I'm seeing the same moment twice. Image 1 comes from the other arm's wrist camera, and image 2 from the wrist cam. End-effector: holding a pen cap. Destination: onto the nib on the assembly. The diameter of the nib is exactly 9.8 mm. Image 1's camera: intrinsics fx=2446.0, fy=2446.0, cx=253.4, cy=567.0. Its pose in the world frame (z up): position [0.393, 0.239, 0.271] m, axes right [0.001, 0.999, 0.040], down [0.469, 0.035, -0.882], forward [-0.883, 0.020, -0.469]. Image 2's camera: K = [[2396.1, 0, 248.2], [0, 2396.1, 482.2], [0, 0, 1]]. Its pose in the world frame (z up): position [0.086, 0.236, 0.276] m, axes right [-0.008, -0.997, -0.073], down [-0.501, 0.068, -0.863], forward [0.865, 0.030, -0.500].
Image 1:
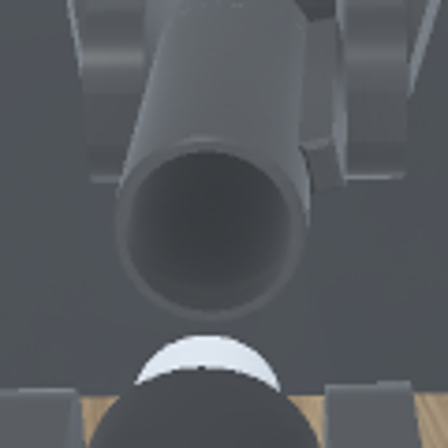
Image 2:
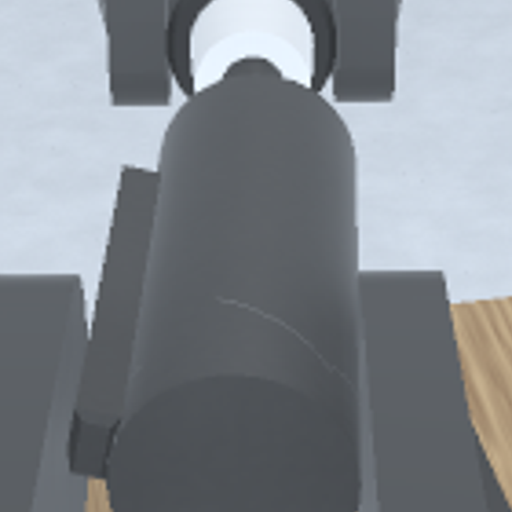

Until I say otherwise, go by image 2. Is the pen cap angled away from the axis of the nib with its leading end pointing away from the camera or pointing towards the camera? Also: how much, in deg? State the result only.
towards, 1 degree

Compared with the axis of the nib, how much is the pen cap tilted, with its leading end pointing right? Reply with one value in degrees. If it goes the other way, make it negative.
2

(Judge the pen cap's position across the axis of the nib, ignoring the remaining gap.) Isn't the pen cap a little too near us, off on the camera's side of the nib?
Yes

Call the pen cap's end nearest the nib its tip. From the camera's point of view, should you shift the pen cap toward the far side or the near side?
The far side

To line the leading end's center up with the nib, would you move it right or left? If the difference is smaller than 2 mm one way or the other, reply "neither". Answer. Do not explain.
neither
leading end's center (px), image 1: (208, 232)
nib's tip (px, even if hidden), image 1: (208, 361)
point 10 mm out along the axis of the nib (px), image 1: (211, 299)
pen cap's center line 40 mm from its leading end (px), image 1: (236, 66)
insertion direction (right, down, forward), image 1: [0.00, 0.48, -0.88]
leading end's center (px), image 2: (257, 165)
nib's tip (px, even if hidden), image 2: (253, 116)
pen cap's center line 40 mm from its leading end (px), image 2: (235, 464)
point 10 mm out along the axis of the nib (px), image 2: (254, 167)
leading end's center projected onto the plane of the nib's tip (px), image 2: (255, 84)
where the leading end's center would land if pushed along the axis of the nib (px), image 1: (204, 324)

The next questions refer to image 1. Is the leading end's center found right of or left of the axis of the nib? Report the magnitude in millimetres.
left, 0.3 mm
